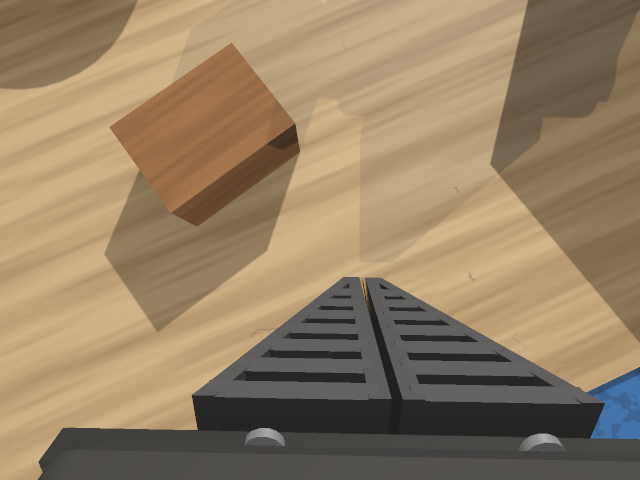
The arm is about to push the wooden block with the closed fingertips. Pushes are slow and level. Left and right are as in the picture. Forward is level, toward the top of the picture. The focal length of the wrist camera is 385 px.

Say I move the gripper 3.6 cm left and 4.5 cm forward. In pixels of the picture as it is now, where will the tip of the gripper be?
(233, 142)

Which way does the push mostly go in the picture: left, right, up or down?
up

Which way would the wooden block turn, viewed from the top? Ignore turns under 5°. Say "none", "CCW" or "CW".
CCW

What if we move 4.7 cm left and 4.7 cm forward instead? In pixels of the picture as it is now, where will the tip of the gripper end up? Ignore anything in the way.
(194, 136)

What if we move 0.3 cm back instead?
(360, 315)

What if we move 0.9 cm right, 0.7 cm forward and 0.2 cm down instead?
(392, 275)

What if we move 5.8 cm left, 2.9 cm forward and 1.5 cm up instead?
(122, 184)

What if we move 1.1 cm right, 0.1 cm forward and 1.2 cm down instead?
(391, 299)
